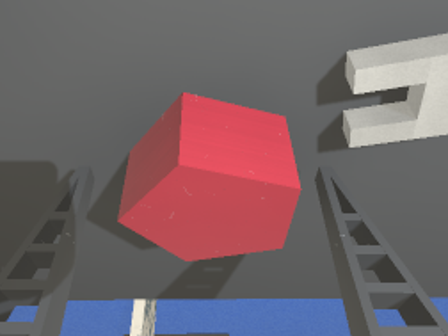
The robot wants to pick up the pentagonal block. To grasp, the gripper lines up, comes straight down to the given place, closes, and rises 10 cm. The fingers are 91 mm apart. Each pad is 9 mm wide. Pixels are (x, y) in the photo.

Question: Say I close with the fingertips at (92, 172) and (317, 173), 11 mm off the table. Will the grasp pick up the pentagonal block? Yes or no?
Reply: Yes
